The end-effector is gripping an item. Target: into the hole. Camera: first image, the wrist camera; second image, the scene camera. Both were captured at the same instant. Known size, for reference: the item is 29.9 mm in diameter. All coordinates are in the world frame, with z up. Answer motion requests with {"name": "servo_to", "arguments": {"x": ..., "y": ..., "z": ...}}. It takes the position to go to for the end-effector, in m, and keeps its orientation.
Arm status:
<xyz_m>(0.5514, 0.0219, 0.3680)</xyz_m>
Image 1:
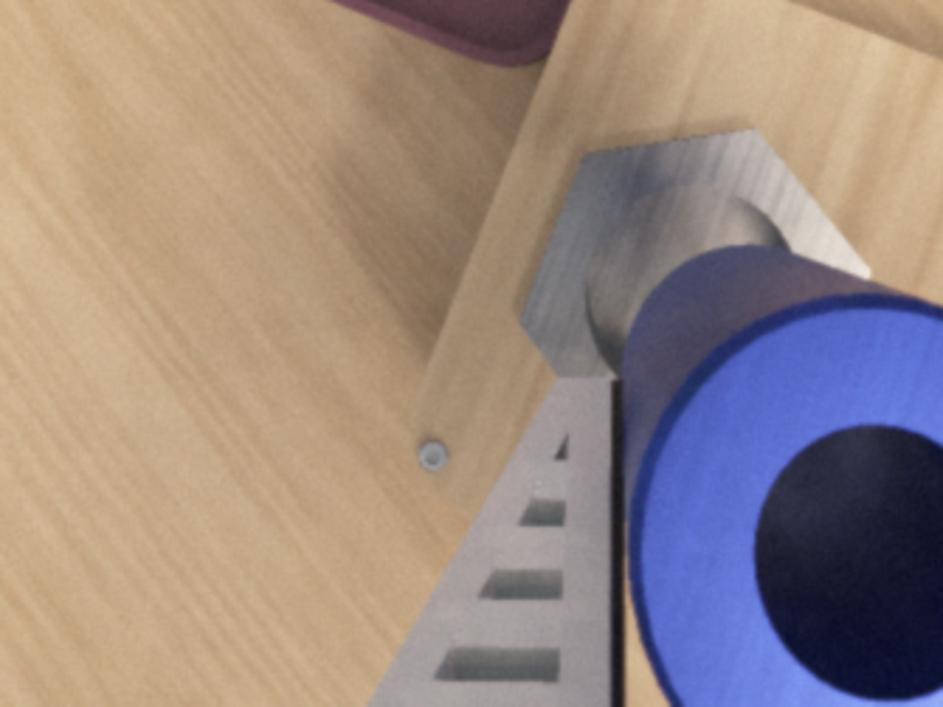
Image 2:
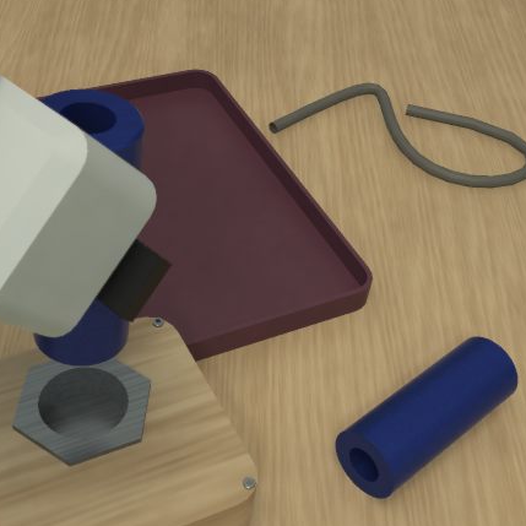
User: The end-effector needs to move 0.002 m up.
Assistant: {"name": "servo_to", "arguments": {"x": 0.5514, "y": 0.0219, "z": 0.3700}}
